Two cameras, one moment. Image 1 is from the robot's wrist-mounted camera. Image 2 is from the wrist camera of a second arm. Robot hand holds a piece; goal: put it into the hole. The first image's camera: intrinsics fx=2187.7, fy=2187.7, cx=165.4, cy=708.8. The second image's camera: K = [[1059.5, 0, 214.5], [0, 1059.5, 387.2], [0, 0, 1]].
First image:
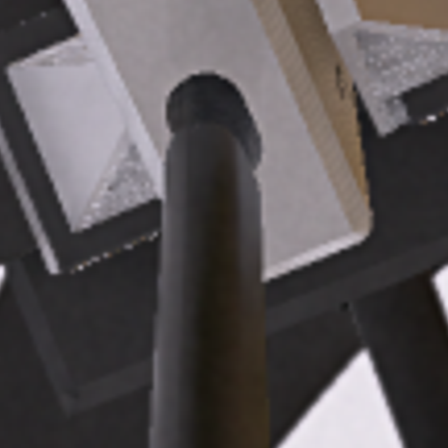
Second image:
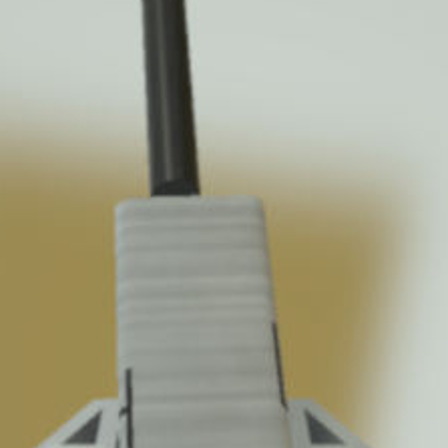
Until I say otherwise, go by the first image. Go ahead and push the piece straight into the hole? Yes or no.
Yes. It's lined up and straight, so slide it straight in.
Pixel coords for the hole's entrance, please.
[214, 130]
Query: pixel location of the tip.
[213, 179]
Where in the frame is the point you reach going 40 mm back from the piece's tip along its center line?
[211, 412]
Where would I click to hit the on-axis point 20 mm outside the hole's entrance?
[214, 225]
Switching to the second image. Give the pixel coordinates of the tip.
[175, 207]
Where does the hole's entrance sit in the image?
[179, 274]
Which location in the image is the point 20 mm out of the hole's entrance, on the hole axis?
[172, 155]
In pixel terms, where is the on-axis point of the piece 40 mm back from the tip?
[163, 3]
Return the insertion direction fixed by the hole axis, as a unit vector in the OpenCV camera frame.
[0.06, 0.84, -0.54]
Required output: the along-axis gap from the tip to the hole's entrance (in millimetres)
10.9 mm
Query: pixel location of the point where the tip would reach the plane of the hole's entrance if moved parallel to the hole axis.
[179, 275]
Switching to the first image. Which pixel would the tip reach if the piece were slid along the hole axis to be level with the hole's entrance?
[213, 129]
